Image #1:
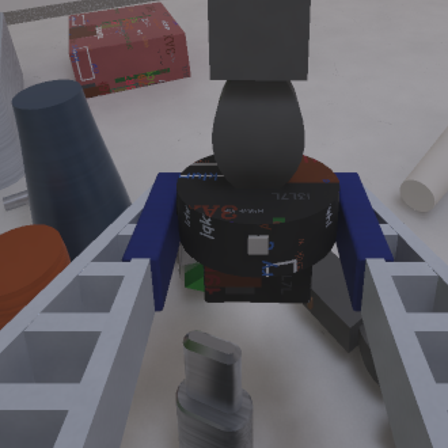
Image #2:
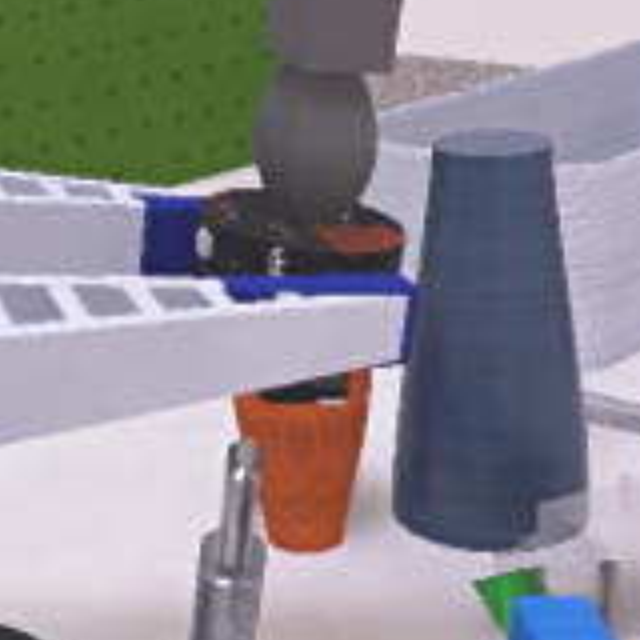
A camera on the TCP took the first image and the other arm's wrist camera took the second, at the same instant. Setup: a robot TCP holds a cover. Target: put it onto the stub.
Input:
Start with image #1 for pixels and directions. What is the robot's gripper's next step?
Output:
Turn the cover 22° clockwise, as seen from its rear end. Shift the cover 11 mm left and 1 mm away from the camera. Then guide it straight on.
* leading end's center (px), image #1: (257, 280)
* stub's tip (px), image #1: (211, 342)
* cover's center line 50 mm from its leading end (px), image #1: (258, 78)
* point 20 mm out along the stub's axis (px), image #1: (208, 277)
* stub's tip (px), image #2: (245, 452)
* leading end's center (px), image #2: (281, 375)
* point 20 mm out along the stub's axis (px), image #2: (258, 344)
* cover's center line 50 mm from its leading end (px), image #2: (323, 71)
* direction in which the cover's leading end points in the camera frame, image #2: [-0.08, 0.94, 0.32]
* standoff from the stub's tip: 19 mm
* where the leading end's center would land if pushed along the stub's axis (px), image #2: (267, 482)
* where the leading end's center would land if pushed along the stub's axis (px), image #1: (257, 342)
